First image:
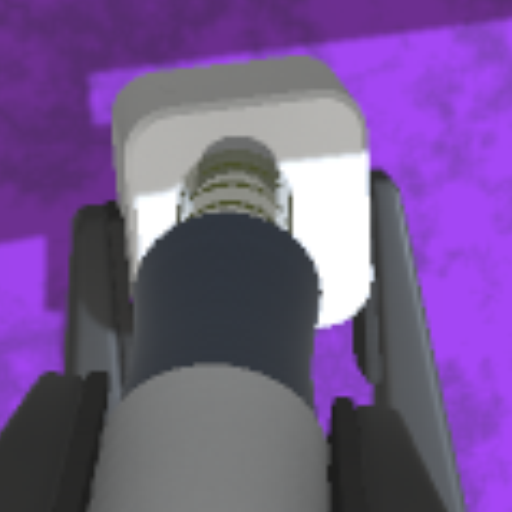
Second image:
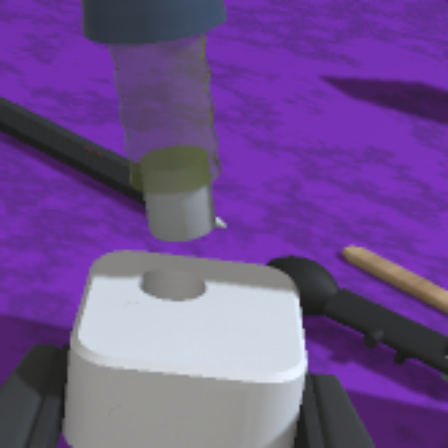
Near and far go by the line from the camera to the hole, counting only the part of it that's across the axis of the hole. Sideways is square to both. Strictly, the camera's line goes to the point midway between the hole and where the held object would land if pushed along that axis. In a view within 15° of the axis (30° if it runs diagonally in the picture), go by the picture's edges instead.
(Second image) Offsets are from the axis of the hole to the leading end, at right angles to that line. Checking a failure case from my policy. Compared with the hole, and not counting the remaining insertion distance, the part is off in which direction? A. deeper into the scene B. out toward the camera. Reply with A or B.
A

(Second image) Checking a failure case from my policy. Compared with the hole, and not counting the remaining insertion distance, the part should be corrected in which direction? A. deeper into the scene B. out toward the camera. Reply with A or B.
B

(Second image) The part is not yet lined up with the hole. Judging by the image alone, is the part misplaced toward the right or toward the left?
Toward the right

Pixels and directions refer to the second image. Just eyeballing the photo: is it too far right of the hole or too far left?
It's too far right.

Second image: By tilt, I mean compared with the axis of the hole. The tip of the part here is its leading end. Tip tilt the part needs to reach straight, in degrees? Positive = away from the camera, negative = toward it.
-2°

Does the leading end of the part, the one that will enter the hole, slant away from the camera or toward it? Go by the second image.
away

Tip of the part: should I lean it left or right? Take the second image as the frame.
Left.

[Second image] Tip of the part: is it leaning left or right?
Right.
